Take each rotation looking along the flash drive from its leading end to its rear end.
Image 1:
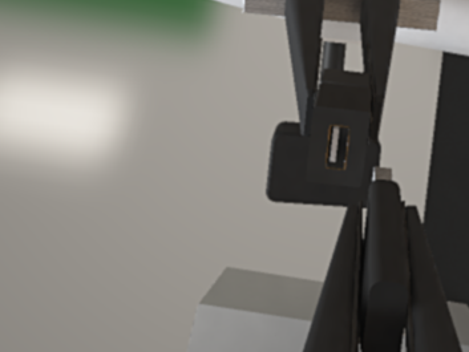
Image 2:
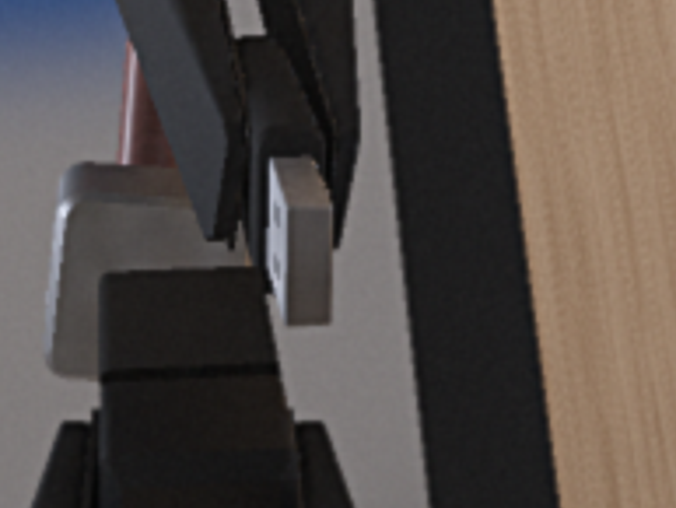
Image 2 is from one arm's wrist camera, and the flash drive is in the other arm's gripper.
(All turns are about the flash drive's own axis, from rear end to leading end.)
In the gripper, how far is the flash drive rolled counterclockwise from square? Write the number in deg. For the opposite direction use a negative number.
7
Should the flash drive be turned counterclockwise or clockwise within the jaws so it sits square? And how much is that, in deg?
Clockwise, 7°
